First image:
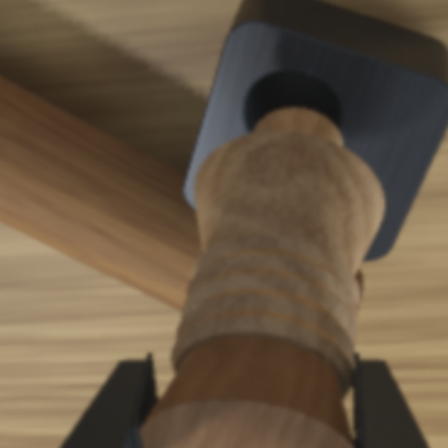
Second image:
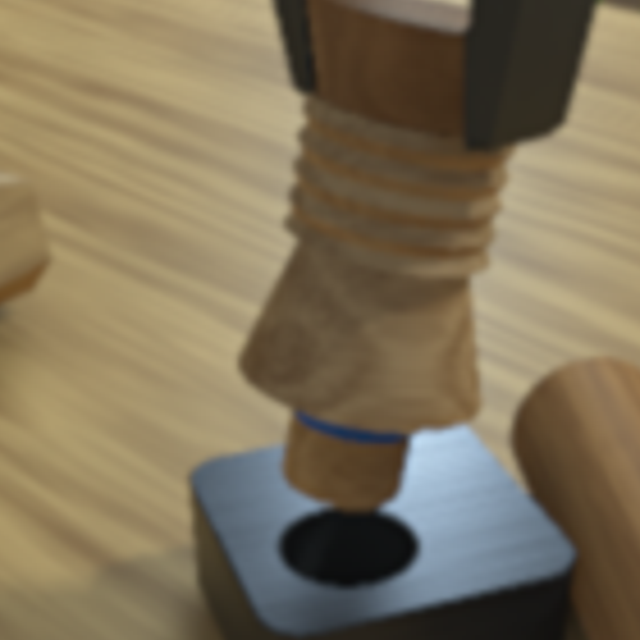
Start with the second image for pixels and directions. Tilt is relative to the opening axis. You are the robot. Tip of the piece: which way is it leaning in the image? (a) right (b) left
b
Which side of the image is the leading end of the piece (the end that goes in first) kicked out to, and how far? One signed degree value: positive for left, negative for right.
10°
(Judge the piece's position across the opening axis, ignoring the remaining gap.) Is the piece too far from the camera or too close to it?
Too far from the camera, by 2.0 mm.
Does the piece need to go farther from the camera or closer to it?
Closer to the camera, by 2.0 mm.
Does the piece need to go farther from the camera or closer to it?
Closer to the camera, by 2.0 mm.
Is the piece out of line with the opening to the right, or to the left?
left
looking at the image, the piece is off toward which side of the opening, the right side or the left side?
the left side
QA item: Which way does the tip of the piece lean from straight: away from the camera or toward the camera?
The tip leans 7° toward the camera.
